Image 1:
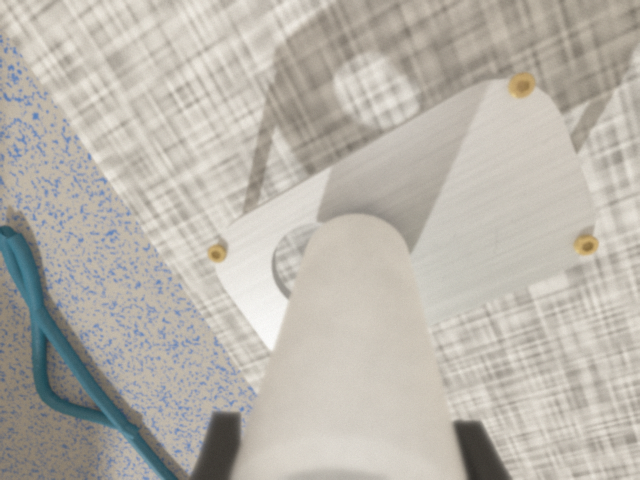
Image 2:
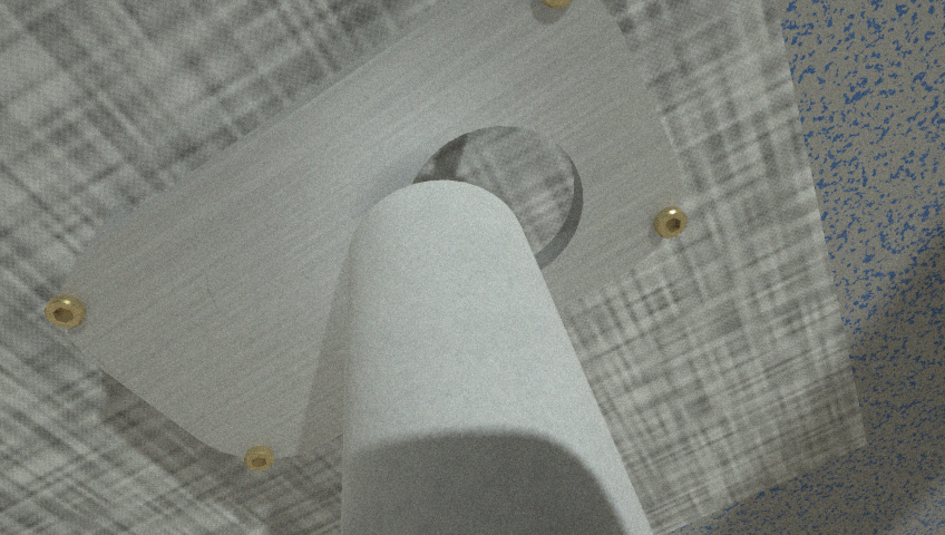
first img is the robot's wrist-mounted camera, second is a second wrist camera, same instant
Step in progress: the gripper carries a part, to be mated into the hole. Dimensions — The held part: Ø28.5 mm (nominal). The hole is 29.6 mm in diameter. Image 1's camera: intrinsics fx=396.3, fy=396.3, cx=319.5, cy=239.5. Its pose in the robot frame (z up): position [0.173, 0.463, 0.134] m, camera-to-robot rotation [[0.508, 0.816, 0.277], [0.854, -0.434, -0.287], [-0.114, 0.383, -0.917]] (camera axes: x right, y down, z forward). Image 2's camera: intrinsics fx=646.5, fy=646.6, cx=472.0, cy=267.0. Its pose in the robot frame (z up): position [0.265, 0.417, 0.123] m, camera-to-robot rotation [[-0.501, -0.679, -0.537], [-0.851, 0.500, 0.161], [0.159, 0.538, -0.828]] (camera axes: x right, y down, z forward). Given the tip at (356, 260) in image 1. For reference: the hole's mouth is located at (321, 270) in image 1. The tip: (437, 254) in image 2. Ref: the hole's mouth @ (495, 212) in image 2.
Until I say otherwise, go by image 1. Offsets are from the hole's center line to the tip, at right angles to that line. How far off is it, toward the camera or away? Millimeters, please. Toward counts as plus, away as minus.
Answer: +6.5 mm
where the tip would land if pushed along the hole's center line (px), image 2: (435, 245)
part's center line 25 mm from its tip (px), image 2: (457, 355)
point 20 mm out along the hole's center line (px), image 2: (523, 280)
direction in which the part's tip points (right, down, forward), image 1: [0.10, -0.38, 0.92]
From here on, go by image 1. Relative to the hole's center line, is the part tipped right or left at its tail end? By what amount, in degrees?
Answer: 1° right
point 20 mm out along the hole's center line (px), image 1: (312, 307)
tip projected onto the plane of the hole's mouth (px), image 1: (356, 255)
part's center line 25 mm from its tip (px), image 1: (354, 309)
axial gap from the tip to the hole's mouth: 0.32 cm
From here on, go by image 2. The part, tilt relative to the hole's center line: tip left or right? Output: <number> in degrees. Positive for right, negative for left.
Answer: 1
